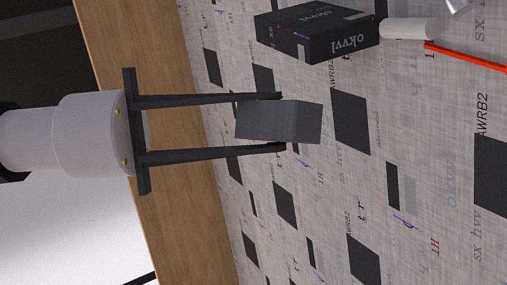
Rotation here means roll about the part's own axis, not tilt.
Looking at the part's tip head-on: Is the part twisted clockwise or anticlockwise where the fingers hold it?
Clockwise
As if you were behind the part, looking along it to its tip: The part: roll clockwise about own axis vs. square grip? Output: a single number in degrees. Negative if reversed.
-14
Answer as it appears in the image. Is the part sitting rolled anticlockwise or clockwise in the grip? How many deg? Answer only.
Clockwise, 14°
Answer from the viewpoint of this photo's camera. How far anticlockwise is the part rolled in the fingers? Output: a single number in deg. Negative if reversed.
-14
